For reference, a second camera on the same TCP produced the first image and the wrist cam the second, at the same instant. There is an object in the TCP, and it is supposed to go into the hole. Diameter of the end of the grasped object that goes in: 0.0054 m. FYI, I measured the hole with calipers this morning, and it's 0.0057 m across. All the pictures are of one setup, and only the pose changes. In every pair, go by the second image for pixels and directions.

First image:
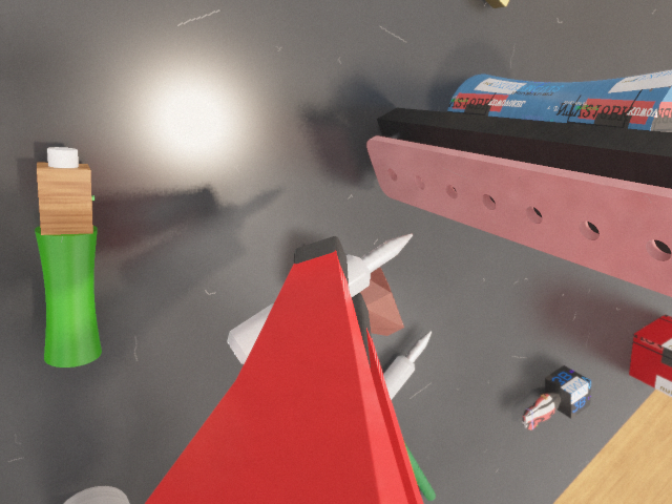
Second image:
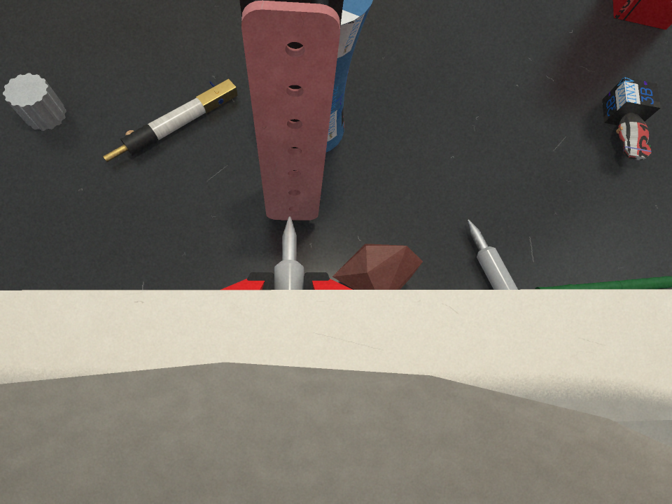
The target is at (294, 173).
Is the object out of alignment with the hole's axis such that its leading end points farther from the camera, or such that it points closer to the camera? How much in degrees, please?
0°
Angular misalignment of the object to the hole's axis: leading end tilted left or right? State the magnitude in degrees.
0°
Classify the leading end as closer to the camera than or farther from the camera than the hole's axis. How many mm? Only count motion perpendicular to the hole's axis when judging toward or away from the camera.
closer, 11 mm
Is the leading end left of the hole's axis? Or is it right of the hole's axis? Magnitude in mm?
left, 2 mm
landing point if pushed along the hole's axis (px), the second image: (290, 159)

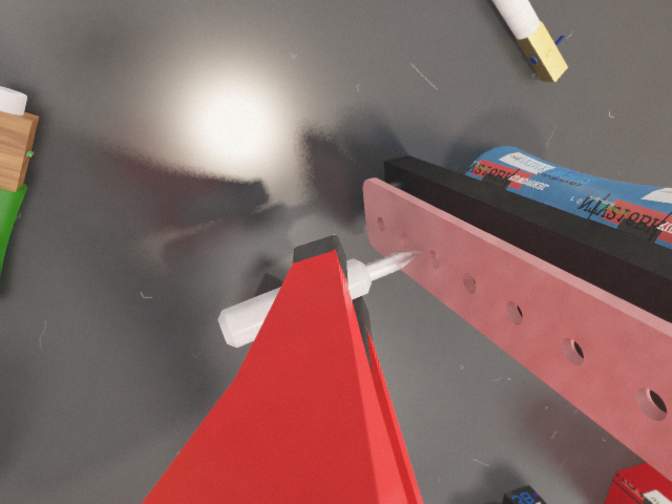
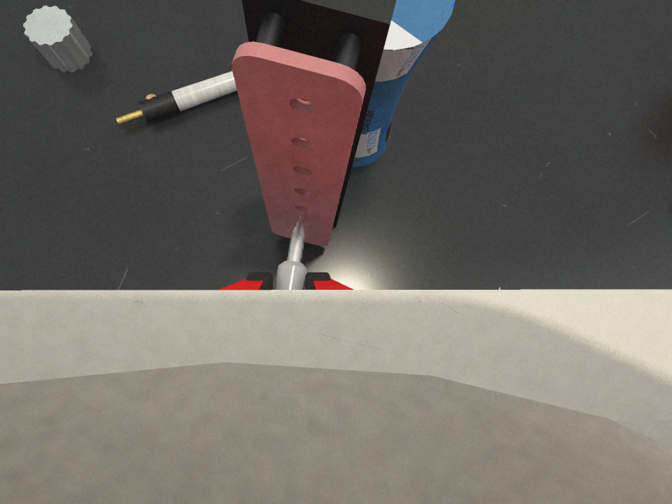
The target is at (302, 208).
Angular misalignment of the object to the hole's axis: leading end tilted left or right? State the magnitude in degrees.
left, 6°
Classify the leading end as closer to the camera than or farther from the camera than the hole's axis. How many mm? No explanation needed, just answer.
farther, 7 mm
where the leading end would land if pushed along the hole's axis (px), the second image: (301, 214)
